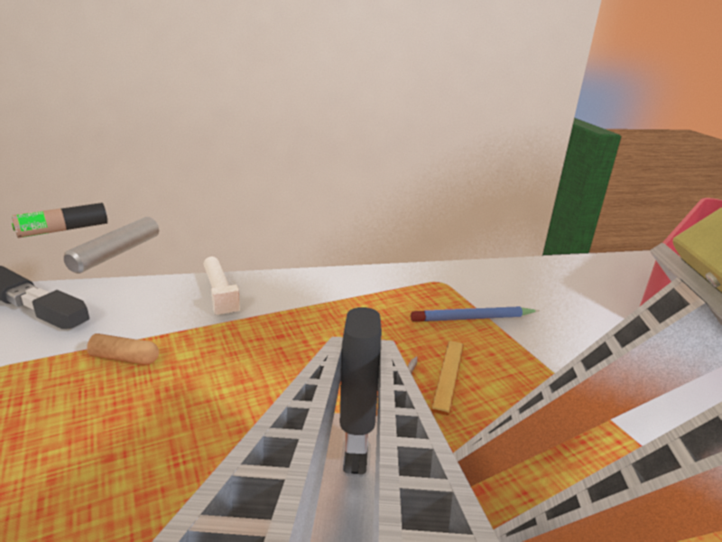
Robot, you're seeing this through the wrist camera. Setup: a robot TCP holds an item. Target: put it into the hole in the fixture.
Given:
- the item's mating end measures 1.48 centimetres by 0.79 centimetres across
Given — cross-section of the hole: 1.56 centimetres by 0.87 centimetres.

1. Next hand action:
It's lined up and straight, so push it straight in.
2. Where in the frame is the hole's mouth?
(355, 457)
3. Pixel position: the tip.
(357, 437)
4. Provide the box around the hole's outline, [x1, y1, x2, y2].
[342, 440, 368, 475]
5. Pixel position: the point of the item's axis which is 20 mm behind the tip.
(359, 394)
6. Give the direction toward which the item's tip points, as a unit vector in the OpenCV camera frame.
[-0.05, 0.88, 0.47]
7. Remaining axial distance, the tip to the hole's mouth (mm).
9.6 mm
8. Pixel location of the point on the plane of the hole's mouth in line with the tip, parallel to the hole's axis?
(356, 456)
